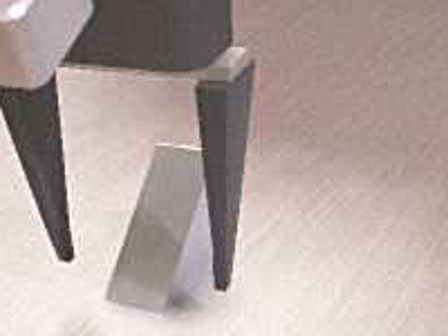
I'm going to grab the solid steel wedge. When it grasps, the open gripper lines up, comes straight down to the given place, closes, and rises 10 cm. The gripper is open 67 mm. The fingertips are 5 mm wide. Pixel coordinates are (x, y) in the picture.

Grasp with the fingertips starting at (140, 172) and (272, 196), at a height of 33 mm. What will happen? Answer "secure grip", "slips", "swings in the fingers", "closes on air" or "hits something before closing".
secure grip
